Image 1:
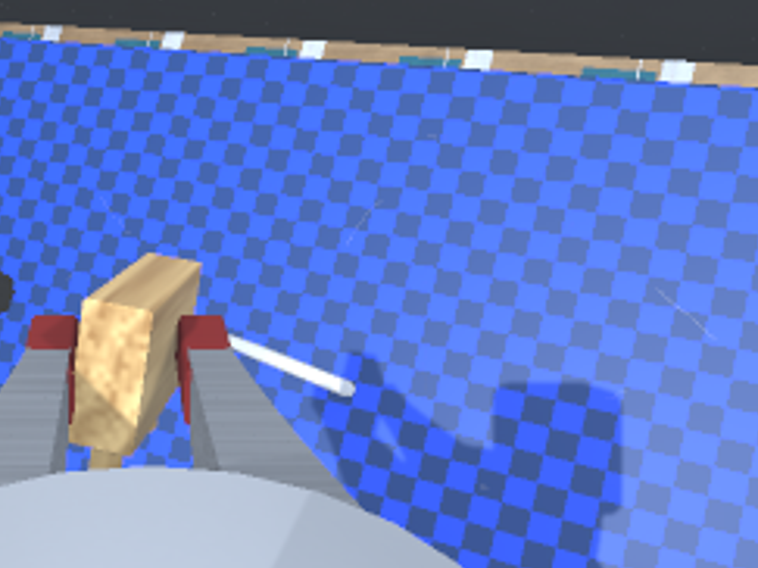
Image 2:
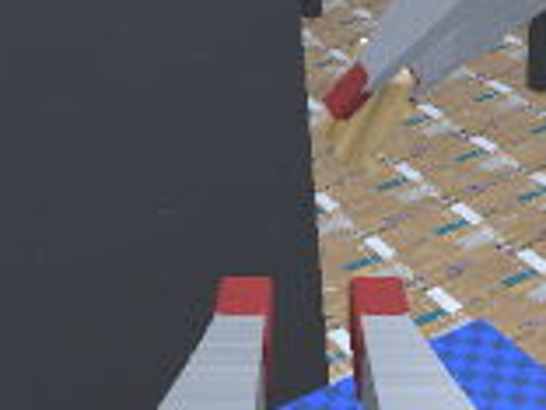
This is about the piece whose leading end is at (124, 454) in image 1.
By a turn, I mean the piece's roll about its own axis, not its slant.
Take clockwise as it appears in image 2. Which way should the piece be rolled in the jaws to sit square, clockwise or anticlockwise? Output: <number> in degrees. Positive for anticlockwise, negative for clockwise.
-16
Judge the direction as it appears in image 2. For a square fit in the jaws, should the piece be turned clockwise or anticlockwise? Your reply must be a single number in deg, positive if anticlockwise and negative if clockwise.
-16
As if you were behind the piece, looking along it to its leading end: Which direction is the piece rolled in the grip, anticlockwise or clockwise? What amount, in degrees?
clockwise, 16°
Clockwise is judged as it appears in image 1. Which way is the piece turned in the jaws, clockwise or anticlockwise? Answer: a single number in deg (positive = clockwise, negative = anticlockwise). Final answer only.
16
